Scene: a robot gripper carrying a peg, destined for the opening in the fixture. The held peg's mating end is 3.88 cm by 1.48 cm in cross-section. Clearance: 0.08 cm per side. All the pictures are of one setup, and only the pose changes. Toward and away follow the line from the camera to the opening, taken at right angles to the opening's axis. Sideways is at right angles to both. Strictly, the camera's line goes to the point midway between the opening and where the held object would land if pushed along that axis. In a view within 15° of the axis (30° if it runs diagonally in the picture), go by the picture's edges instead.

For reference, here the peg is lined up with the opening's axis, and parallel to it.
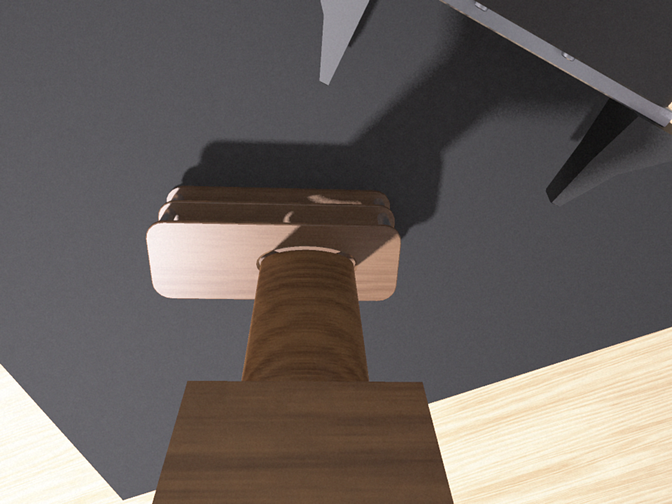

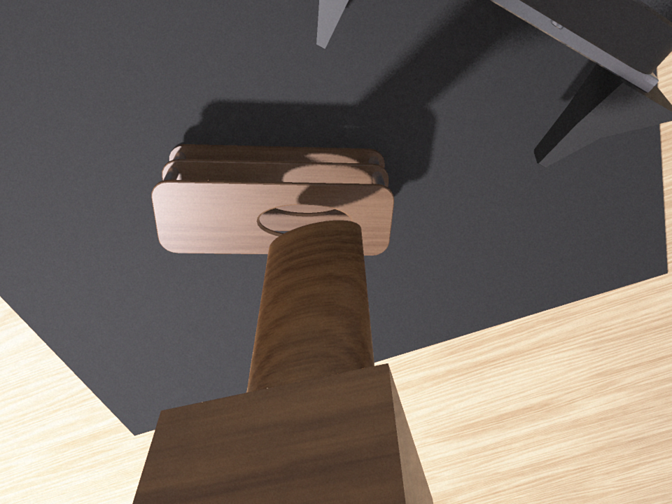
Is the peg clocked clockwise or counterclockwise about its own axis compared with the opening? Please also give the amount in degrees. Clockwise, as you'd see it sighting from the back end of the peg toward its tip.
18° counterclockwise
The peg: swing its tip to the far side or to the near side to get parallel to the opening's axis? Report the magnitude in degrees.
0°
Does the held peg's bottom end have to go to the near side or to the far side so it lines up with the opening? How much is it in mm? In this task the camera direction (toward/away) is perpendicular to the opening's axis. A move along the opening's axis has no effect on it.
4.6 mm to the far side
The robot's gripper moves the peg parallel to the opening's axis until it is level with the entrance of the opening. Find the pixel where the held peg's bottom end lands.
[314, 213]
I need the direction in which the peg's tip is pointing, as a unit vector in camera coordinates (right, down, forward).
[-0.01, -0.57, 0.82]

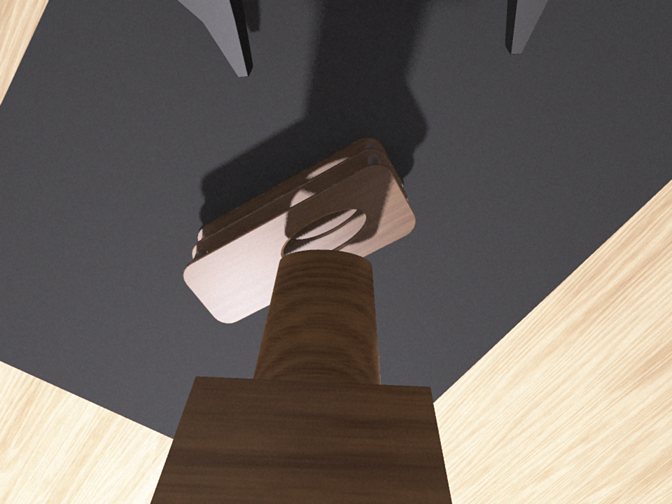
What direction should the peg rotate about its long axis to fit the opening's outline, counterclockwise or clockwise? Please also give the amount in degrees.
32° counterclockwise
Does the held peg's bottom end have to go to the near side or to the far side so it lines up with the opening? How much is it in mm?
6.8 mm to the near side
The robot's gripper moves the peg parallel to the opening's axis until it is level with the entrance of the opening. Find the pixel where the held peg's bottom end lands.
[324, 250]
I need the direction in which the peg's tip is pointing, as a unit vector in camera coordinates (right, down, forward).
[0.02, -0.48, 0.88]

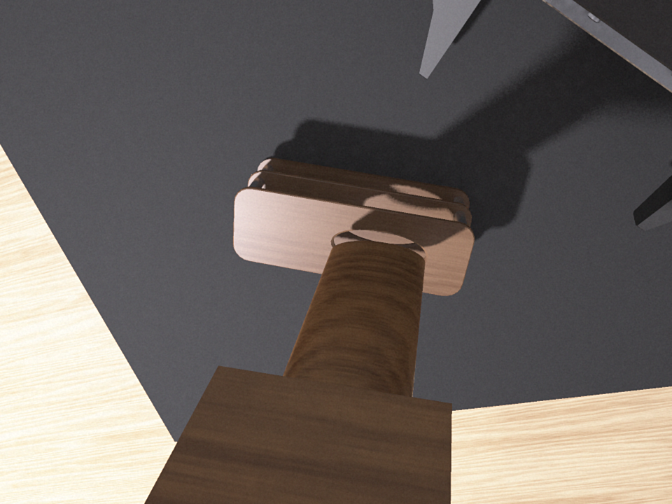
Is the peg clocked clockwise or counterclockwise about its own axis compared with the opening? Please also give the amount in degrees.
4° counterclockwise
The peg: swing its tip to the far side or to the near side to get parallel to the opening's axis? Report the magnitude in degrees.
2° to the far side
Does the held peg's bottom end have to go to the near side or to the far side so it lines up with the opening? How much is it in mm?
3.2 mm to the far side
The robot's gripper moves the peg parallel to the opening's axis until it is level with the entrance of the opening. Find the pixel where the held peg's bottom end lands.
[380, 243]
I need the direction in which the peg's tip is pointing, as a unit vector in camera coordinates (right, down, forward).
[0.19, -0.50, 0.84]

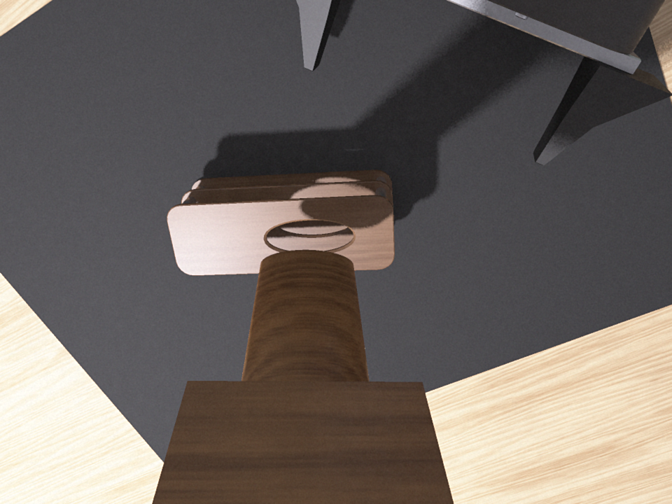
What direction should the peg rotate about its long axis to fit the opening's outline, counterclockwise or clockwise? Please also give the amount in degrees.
7° counterclockwise
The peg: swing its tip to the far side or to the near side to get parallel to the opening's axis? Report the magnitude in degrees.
1° to the far side
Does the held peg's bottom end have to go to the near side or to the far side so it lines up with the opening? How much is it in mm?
1.0 mm to the near side
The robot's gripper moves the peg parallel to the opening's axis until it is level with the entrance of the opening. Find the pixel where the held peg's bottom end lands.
[313, 241]
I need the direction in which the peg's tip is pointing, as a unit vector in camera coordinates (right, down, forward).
[-0.04, -0.48, 0.88]

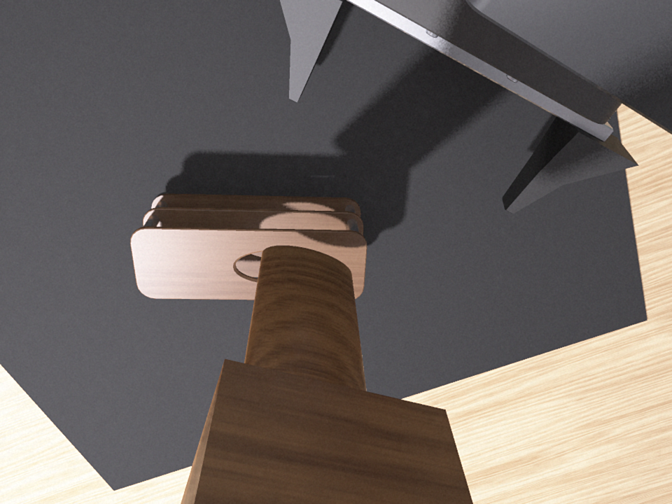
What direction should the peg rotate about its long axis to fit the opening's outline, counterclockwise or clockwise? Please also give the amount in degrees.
16° counterclockwise
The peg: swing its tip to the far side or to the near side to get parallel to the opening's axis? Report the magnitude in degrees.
0°
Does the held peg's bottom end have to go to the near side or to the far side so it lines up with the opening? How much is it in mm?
11.4 mm to the far side
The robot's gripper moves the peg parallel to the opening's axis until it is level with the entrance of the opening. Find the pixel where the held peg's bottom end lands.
[307, 246]
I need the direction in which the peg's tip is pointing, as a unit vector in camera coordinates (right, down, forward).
[-0.04, -0.48, 0.88]

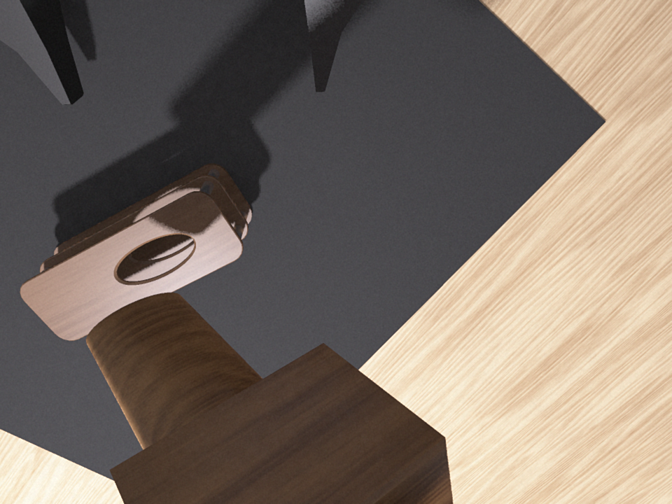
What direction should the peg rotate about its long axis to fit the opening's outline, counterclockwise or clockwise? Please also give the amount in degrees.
17° counterclockwise
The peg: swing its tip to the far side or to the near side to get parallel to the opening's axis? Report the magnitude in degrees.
23° to the near side
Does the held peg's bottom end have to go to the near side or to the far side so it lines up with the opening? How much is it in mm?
5.1 mm to the near side
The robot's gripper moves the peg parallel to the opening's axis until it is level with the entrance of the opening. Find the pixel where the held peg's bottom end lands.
[159, 273]
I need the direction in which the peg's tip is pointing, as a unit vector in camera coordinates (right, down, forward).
[-0.57, -0.30, 0.76]

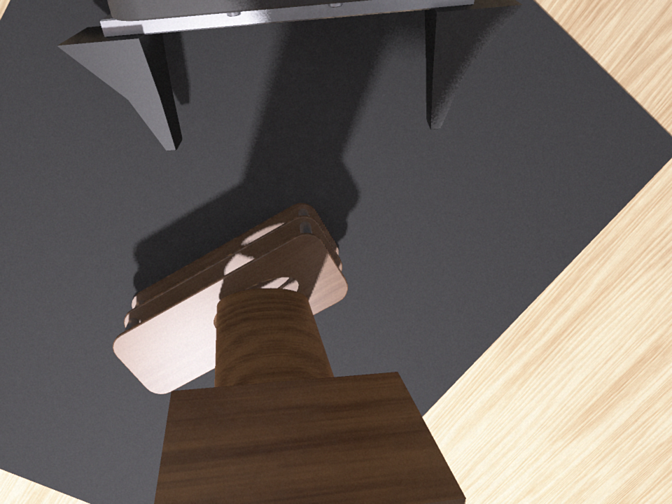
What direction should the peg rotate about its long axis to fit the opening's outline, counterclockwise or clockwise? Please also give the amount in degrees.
31° counterclockwise
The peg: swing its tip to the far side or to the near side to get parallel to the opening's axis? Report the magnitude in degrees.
5° to the near side
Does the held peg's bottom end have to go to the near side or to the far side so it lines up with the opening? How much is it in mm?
1.7 mm to the far side
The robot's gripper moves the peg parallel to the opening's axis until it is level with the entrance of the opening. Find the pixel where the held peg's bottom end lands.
[263, 301]
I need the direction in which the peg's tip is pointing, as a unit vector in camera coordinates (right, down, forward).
[-0.19, -0.34, 0.92]
